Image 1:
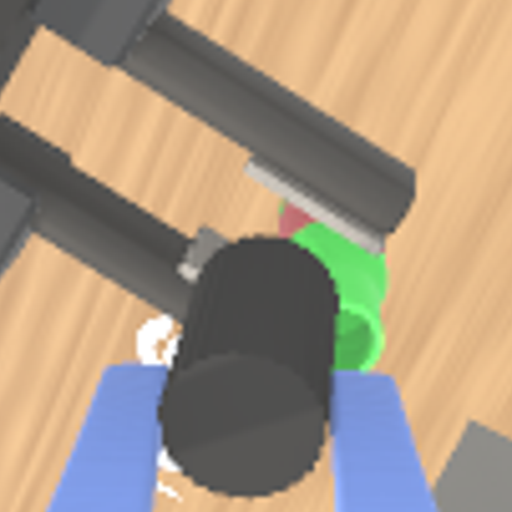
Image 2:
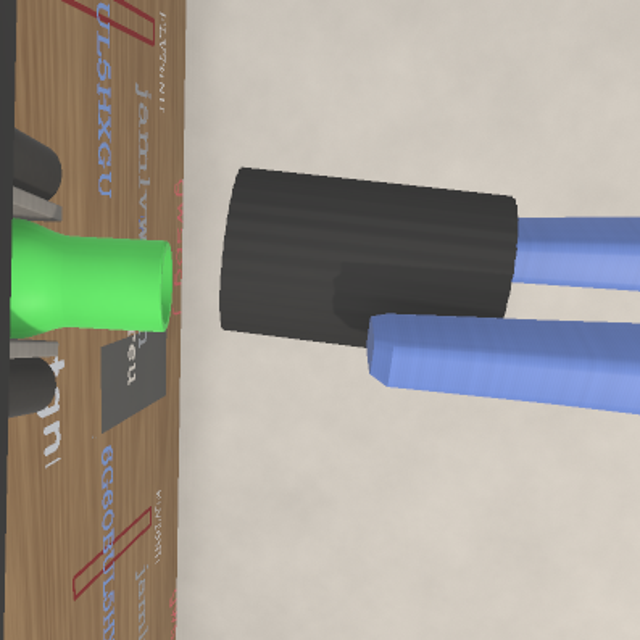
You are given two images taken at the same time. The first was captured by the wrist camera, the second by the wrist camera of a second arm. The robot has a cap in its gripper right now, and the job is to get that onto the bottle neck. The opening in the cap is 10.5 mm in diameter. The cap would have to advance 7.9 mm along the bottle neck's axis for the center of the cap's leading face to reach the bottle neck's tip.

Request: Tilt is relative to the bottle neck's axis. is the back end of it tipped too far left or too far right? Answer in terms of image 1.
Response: left

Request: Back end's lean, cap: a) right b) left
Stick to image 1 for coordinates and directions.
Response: b

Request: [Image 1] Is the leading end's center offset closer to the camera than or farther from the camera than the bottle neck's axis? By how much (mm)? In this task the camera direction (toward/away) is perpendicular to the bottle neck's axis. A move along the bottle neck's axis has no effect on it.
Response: Closer, 9 mm

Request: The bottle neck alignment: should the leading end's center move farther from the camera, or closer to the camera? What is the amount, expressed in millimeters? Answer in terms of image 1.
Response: Farther, 9 mm

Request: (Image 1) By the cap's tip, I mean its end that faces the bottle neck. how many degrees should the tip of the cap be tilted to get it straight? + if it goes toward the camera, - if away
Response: -2°

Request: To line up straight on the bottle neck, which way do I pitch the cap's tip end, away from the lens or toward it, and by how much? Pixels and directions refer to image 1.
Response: Away from the lens, 2°

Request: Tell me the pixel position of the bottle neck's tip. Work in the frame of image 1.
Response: [339, 342]

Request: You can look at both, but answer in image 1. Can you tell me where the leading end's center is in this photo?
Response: [265, 300]

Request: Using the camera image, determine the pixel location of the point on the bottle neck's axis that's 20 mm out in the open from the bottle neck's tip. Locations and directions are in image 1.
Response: [347, 433]

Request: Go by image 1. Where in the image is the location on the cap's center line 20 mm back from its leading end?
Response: [246, 399]

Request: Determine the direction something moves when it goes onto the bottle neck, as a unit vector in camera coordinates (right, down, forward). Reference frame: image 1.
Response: [0.01, -0.40, 0.92]

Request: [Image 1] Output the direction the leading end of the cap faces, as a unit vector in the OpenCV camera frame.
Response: [0.10, -0.43, 0.90]

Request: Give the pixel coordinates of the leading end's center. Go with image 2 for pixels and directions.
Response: [232, 250]

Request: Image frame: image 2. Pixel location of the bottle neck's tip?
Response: [166, 286]

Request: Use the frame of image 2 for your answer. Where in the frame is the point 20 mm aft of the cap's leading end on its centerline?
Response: [441, 274]

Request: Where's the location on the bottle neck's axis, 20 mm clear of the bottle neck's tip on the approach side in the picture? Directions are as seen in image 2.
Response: [345, 296]

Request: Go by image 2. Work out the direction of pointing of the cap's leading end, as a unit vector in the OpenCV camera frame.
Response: [-0.99, -0.14, 0.10]

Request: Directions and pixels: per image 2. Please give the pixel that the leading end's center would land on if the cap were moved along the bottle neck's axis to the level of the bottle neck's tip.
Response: [152, 246]

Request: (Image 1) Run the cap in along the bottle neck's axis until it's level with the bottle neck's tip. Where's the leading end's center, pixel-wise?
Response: [266, 270]
